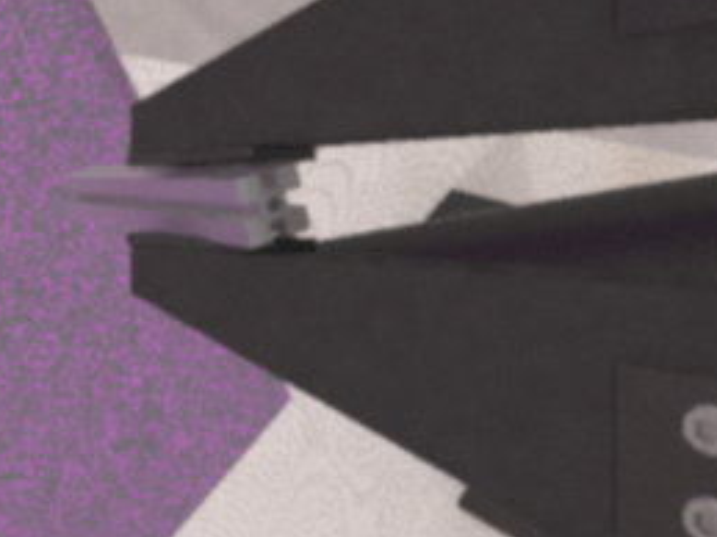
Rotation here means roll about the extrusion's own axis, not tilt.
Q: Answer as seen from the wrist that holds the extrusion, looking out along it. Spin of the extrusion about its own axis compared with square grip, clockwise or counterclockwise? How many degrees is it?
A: Counterclockwise, 14.7°
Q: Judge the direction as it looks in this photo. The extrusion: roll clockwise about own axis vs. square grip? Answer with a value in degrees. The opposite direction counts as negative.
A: -14.7
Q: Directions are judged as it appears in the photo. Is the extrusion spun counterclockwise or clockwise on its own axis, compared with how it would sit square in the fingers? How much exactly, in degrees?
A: Counterclockwise, 14.7°
